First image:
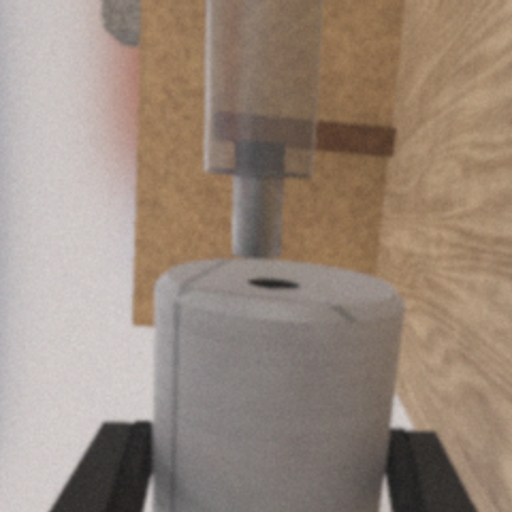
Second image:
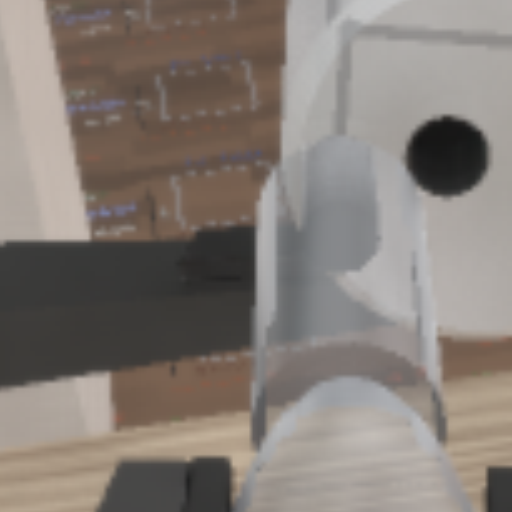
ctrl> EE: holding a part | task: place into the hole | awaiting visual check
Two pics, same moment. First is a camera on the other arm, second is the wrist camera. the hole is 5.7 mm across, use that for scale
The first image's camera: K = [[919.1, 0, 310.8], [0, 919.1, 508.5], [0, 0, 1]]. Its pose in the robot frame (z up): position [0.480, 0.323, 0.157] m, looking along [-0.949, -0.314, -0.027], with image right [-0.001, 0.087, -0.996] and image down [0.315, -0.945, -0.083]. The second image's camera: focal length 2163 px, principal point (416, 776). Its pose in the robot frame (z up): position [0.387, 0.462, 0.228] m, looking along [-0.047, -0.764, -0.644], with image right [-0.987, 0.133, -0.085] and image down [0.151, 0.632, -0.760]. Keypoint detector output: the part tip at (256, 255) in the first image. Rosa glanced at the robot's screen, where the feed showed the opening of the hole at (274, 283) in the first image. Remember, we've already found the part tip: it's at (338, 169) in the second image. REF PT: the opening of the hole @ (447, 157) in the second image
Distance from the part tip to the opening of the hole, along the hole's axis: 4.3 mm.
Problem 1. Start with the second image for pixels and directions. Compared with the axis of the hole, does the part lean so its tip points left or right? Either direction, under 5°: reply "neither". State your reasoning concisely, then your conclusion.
Tip at (338, 169)
30 mm back along its center line: (346, 370)
If it were straight, that would be at (339, 382)
The difference has a component of 7.8 px right
At about 16.7 px/mm, that's 7.8 / 16.7 = 0.5 mm
Its rear end leans asin(0.5 / 30) = 1° that way, so its tip points left
Answer: neither

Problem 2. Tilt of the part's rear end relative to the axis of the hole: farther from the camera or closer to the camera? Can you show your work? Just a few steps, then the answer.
If it were straight, the part would be seen about 24° from end-on
It's seen about 23° from end-on
Its rear end leans 24 - 23 = 1° closer to the camera, so its tip points farther from the camera
Answer: closer

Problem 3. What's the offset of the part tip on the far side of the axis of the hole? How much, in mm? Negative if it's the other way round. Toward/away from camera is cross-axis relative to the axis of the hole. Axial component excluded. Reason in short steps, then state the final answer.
The second image: tip at (338, 169), hole at (447, 157)
The first image: tip at (256, 255), hole at (274, 283)
Let g be the gap along the axis, d the offset away from the second image's camera, and s the offset to the right in the second image
s ≈ -7.8 mm
In the second image it looks 0.0 mm out along the axis: 0.41 g + 0.91 d + 0.05 s = 0.0
In the first image it looks 2.8 mm out along the axis: 0.98 g - 0.01 d + 0.19 s = 2.8
Solving: g = 4.4 mm, d = -1.5 mm
Answer: -1.5
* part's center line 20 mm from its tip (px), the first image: (263, 46)
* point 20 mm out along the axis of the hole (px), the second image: (459, 286)
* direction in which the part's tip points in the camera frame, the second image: [-0.04, -0.62, 0.78]
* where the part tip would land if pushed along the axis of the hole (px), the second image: (338, 143)
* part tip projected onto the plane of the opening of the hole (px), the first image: (254, 295)

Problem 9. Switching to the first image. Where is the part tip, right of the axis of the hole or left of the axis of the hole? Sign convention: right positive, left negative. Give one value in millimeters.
-2.1

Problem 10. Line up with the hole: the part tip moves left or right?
right
